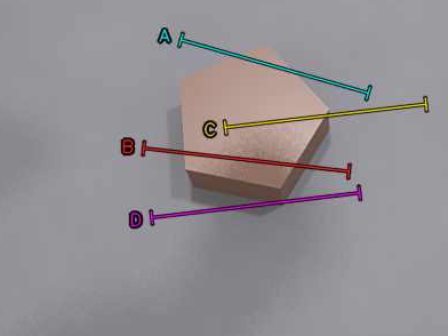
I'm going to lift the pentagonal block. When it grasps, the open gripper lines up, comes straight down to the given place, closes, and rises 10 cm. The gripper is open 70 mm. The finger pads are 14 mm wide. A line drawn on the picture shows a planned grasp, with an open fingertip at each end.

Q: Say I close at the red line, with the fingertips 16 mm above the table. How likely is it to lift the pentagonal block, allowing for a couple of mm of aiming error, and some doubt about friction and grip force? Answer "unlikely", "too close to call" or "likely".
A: likely
